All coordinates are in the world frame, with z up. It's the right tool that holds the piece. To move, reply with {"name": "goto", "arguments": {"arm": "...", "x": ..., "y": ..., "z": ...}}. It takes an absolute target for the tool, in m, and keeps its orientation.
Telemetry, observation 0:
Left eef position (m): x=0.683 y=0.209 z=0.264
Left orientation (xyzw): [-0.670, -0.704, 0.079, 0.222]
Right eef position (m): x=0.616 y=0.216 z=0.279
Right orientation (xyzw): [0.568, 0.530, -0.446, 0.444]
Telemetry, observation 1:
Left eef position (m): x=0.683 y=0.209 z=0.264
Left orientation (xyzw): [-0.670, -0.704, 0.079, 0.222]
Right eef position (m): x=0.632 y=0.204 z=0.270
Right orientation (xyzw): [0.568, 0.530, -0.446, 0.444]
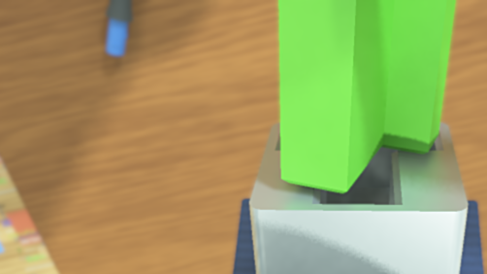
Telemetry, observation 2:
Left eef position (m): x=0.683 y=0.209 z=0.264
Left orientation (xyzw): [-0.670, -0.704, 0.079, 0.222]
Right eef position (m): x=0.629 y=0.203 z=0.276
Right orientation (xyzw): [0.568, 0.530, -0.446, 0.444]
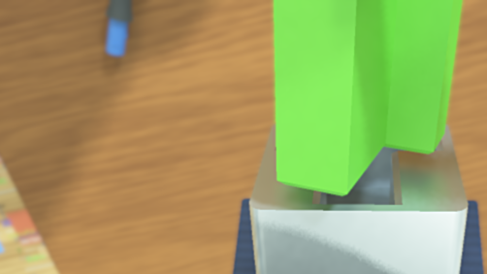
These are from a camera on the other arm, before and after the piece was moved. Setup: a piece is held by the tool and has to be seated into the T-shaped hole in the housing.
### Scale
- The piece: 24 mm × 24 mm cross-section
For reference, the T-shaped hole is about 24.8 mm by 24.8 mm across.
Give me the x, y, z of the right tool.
x=0.629 y=0.203 z=0.276

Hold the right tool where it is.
{"name": "goto", "arguments": {"arm": "right", "x": 0.629, "y": 0.203, "z": 0.276}}

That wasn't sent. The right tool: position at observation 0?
x=0.616 y=0.216 z=0.279
